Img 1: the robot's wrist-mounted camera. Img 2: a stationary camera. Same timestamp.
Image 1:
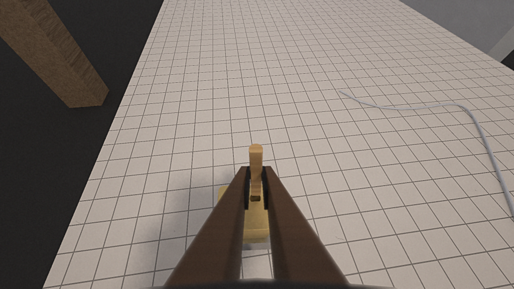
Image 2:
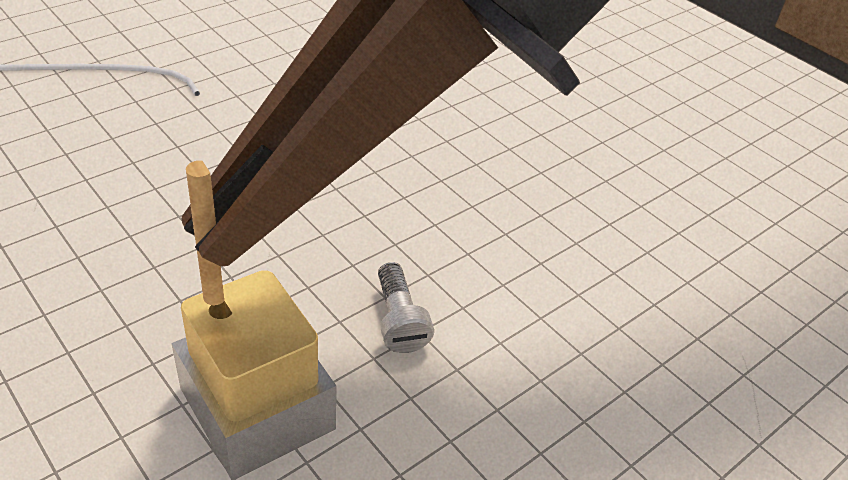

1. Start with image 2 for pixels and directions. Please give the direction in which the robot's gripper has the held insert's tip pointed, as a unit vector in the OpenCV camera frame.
[-0.09, 0.72, 0.69]

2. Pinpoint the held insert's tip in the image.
(214, 296)

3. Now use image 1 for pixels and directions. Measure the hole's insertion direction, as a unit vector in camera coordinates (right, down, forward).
[-0.01, 0.61, 0.79]

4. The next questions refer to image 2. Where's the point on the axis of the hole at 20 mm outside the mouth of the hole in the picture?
(216, 272)

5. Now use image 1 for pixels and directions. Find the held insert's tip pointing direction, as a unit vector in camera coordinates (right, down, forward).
[0.00, 0.61, 0.79]

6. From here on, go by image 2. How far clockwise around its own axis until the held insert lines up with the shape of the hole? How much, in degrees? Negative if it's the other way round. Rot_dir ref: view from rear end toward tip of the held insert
-2

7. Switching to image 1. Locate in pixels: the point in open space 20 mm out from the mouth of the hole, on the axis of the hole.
(255, 187)

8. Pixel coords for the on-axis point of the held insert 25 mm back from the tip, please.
(256, 178)

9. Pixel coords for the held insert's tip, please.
(256, 192)

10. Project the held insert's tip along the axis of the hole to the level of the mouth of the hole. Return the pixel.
(256, 196)

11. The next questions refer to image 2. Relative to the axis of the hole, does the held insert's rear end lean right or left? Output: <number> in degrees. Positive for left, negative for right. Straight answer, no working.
0

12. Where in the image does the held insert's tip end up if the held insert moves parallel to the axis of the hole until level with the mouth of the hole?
(216, 309)

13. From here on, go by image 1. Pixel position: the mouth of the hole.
(255, 198)

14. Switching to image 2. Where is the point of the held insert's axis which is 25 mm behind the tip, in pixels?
(208, 248)

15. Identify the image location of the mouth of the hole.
(221, 309)
